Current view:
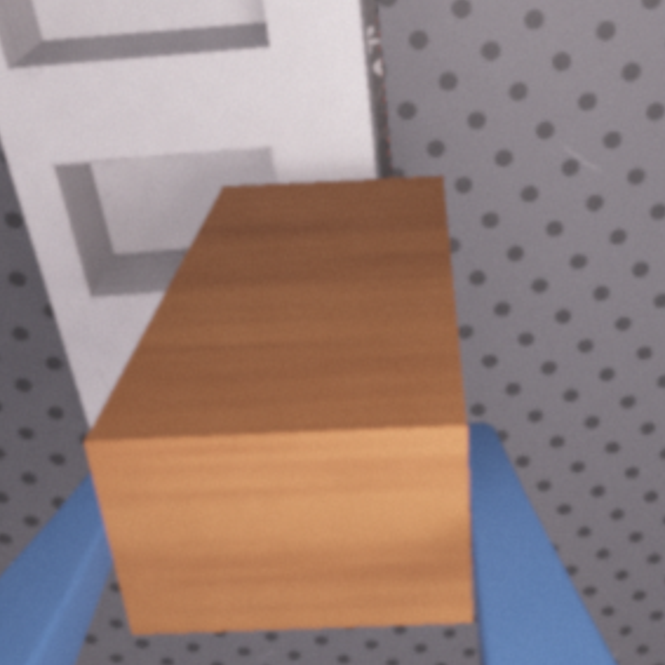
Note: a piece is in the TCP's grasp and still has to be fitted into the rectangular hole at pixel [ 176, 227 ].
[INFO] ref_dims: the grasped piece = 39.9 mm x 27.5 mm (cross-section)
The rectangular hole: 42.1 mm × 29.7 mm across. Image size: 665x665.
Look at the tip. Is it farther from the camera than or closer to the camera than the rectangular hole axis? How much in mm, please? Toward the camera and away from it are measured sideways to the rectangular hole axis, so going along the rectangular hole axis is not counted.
closer, 11 mm
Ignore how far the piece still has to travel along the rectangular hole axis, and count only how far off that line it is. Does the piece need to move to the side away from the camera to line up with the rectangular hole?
Yes
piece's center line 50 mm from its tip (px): (313, 394)
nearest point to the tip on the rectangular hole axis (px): (161, 260)
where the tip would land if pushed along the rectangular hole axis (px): (341, 217)
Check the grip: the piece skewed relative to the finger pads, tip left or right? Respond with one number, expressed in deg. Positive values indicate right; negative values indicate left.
0
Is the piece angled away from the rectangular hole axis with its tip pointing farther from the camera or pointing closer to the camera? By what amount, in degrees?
farther, 3°
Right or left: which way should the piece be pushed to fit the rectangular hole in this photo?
It should be pushed to the left.
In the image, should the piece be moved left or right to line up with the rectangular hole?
Left
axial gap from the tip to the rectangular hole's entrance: 14 mm
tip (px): (339, 250)
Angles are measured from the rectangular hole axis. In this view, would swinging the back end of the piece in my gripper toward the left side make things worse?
Yes
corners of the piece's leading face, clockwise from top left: (222, 185), (443, 175), (448, 311), (242, 320)
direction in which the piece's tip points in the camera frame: [0.00, -0.45, 0.90]
